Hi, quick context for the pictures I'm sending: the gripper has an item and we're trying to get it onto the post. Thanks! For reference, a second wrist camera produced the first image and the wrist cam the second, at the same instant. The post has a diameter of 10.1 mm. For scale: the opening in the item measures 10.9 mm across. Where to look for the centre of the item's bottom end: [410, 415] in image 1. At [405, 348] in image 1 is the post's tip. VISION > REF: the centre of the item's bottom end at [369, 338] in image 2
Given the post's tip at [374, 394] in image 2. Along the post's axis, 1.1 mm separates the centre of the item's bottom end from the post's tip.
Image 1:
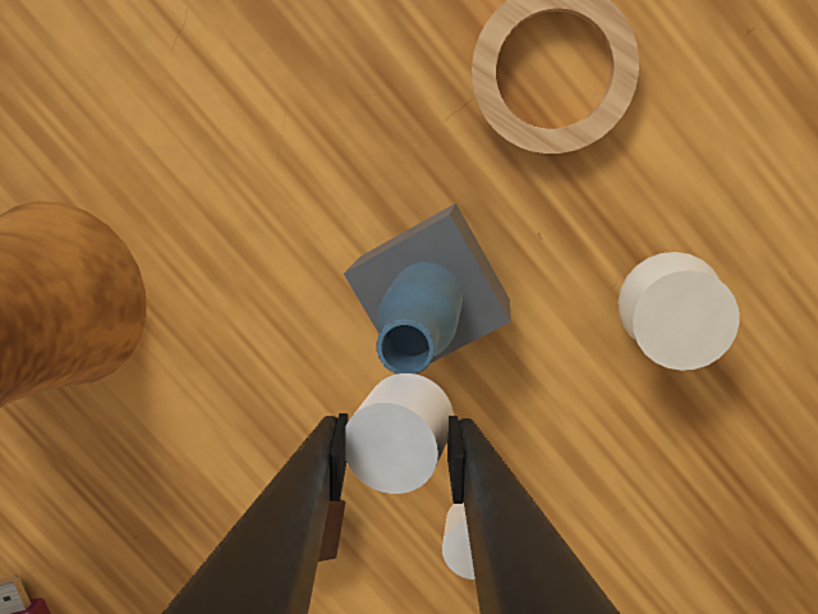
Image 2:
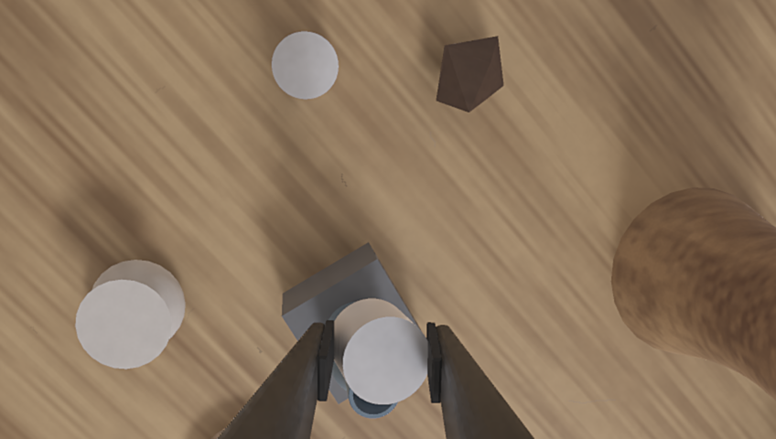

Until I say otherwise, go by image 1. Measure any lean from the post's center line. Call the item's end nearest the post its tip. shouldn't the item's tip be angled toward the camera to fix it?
no

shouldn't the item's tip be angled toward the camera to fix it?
no

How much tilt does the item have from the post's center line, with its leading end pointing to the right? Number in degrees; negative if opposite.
6

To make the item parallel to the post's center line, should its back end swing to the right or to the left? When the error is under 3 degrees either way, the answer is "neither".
right

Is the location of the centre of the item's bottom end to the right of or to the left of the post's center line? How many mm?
4.7 mm right

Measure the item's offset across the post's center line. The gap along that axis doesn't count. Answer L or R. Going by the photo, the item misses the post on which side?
R

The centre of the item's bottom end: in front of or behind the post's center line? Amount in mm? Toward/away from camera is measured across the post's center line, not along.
10.7 mm behind

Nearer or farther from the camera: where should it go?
nearer

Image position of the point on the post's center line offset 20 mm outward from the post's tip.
[388, 387]

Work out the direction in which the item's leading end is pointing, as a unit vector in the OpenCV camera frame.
[0.24, -0.26, 0.93]

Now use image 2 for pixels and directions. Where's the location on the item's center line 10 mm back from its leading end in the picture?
[382, 354]

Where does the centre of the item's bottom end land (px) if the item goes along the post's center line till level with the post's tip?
[368, 336]

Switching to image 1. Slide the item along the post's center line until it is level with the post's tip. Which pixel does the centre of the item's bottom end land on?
[410, 412]
